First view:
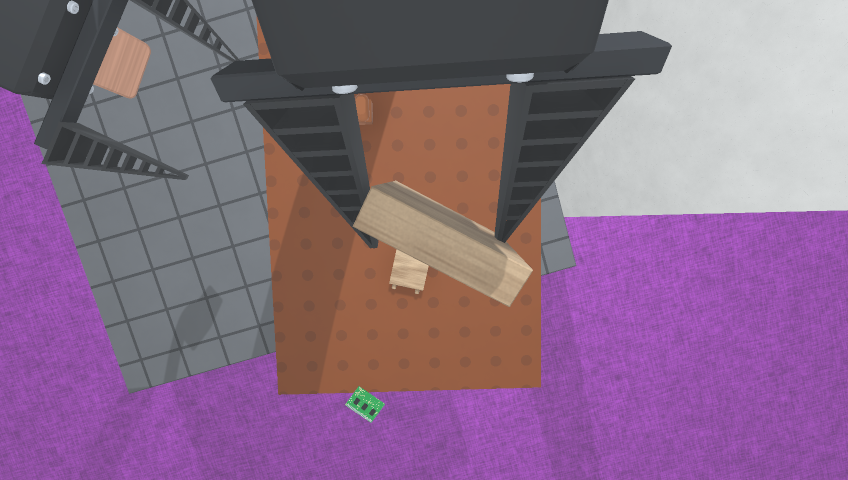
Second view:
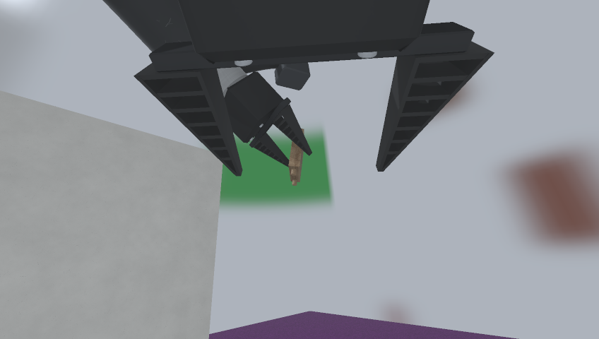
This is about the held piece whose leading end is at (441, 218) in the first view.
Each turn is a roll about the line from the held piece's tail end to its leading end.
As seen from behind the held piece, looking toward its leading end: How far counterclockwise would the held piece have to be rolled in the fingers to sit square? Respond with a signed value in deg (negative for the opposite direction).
30
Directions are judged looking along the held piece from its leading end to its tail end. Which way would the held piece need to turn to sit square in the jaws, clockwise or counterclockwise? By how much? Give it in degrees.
30 deg clockwise
